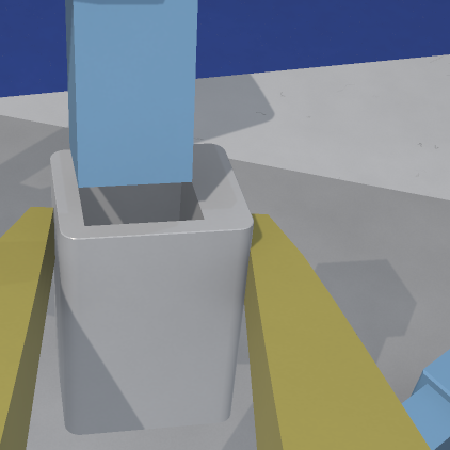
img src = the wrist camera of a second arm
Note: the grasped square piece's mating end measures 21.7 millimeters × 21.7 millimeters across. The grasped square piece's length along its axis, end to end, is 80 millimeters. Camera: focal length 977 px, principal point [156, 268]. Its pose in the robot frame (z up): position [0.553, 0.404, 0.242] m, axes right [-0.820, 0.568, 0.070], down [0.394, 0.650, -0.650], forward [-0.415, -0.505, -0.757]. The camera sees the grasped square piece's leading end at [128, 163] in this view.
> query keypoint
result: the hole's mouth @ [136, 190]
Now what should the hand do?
Swing the grasped square piece's tail end 9° closer to the camera, pivoting on its tip. Shift the grasped square piece 1.8 mm right and 0.8 mm closer to the camera. Then guide it straight in.
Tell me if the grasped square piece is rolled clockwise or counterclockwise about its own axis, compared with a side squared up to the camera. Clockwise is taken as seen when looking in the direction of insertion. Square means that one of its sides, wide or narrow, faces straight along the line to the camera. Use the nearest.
counterclockwise
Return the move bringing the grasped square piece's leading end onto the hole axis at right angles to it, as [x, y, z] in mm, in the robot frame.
[-1.1, 1.7, 0.2]
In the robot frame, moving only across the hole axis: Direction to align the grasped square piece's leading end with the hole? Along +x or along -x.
-x
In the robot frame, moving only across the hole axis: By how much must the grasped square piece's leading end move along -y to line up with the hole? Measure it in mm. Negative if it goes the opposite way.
-1.7
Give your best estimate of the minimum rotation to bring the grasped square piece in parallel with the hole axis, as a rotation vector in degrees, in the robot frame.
[-8, 4, 0]
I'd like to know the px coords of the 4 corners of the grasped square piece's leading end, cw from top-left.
[69, 146], [173, 141], [192, 182], [78, 187]
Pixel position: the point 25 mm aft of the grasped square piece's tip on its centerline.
[128, 38]
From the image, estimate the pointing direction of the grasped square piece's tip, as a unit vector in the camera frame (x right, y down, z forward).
[-0.01, 0.88, 0.47]
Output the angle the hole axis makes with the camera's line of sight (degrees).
57°
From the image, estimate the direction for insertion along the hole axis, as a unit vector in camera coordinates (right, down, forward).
[-0.04, 0.80, 0.61]
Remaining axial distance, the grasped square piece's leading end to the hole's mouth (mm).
5.7 mm
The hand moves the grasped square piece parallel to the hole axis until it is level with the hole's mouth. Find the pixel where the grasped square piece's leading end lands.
[127, 187]
